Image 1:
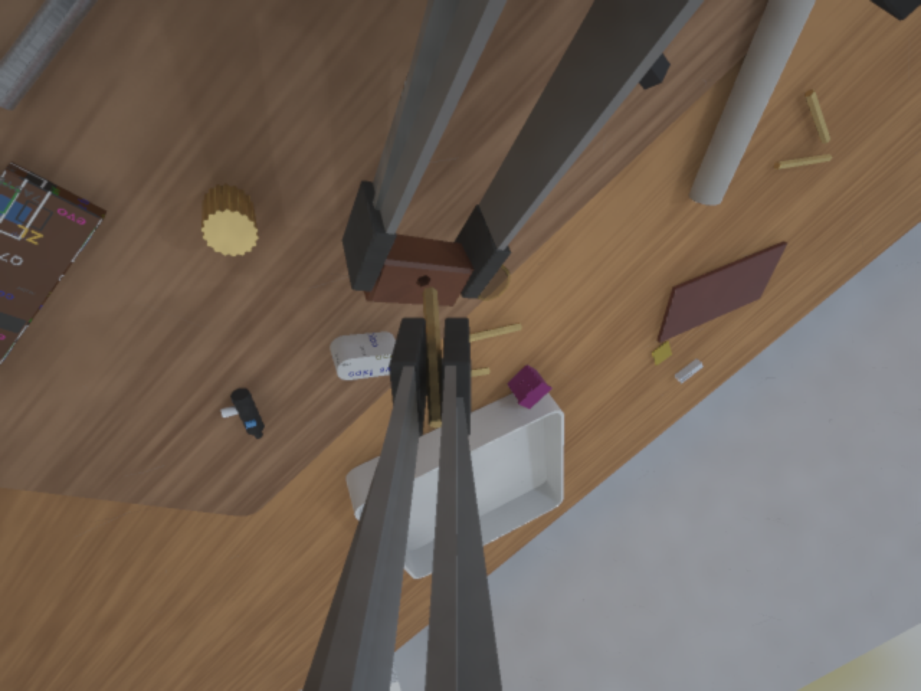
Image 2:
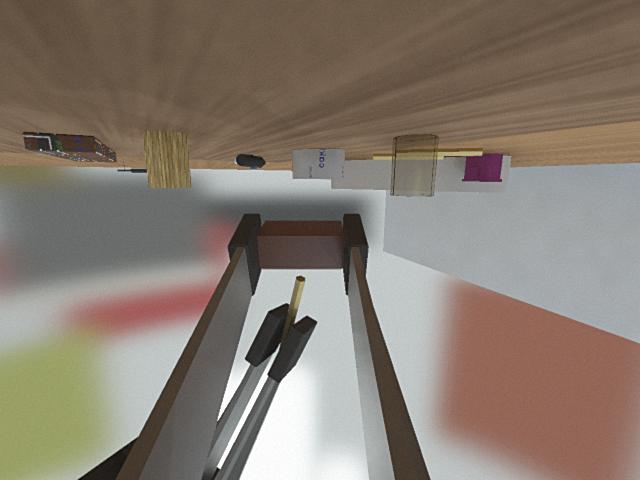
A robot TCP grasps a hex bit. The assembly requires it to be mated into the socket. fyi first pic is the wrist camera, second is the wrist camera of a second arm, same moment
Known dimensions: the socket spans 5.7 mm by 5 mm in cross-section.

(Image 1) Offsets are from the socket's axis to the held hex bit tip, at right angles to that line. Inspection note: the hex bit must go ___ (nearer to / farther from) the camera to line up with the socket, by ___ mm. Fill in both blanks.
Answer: Farther from, 1.3 mm

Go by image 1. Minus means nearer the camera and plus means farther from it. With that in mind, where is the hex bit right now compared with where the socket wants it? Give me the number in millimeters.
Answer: -1.3 mm

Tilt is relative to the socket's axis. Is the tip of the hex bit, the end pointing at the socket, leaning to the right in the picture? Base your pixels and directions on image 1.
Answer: Yes

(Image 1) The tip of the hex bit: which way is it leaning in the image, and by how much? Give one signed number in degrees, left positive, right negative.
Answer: -13.5°

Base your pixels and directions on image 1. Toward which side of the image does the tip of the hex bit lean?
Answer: Right

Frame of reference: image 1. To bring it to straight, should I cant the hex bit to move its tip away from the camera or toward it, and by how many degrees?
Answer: Tip toward the camera, 4.2°
